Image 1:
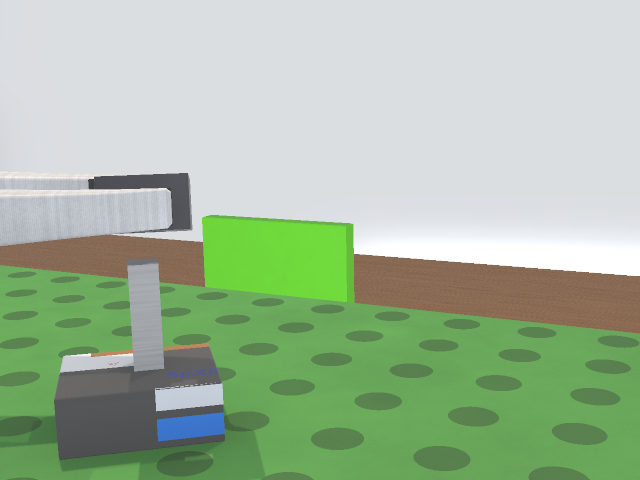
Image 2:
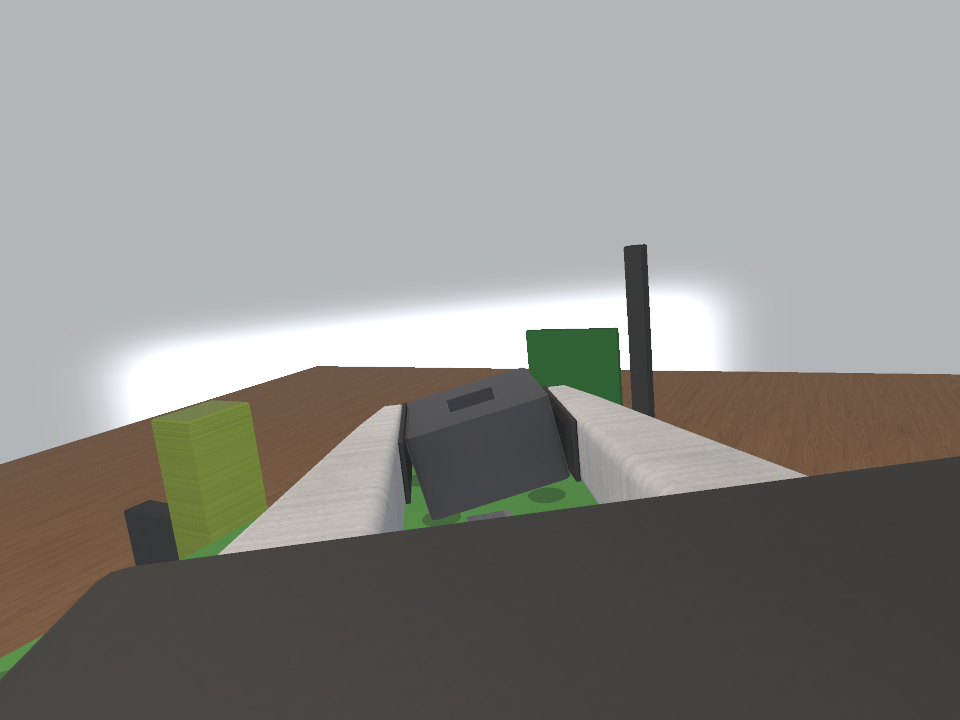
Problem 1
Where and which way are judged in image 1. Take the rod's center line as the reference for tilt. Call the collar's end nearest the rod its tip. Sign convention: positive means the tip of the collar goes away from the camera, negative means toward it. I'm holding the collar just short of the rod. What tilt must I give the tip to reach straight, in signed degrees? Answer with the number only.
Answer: 11
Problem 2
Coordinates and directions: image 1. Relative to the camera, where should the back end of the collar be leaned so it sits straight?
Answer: Toward the camera
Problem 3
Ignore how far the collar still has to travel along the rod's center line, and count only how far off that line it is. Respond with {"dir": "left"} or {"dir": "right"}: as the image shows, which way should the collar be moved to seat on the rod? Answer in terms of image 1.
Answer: {"dir": "left"}
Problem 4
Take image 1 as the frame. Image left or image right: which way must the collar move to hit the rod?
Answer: Image left
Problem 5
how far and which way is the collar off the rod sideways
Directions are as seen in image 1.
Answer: 2.5 mm right
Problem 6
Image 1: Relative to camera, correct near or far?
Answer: Far
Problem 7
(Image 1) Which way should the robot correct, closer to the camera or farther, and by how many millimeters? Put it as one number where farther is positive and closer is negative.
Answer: +1.9 mm
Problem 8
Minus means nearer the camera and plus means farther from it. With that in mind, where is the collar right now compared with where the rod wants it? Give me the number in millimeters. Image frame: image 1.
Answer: -1.9 mm
